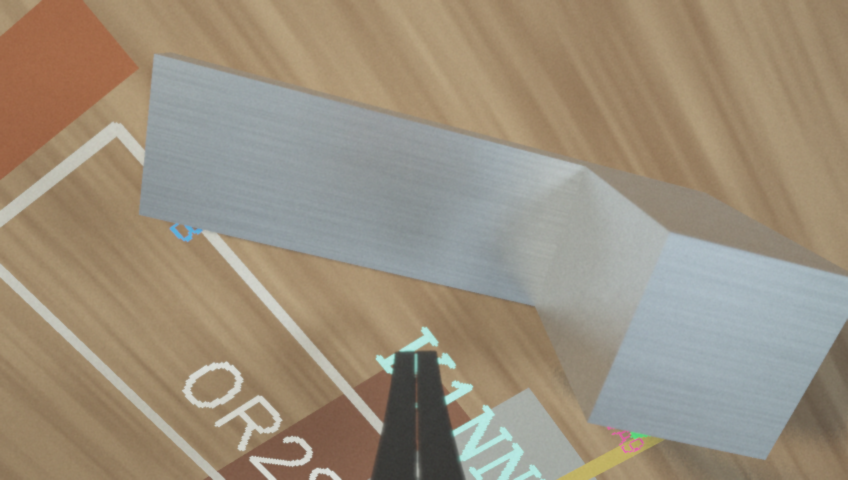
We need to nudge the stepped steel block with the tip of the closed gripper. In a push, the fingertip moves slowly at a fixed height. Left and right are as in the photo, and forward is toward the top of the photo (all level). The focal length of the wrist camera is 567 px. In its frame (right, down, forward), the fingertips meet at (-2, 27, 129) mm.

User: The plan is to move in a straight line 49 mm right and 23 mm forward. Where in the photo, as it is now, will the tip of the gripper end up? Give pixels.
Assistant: (643, 264)

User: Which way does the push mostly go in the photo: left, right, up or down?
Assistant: right

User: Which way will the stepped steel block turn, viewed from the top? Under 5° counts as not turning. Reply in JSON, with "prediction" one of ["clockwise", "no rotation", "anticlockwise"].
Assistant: {"prediction": "no rotation"}

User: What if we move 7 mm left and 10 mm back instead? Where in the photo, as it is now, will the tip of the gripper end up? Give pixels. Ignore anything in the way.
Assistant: (386, 397)

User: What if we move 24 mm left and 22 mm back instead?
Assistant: (318, 440)

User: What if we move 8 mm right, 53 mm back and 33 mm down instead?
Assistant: (442, 447)

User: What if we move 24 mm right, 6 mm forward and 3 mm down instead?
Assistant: (522, 327)

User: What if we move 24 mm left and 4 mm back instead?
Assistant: (310, 376)

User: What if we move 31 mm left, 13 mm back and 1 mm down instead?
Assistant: (282, 406)
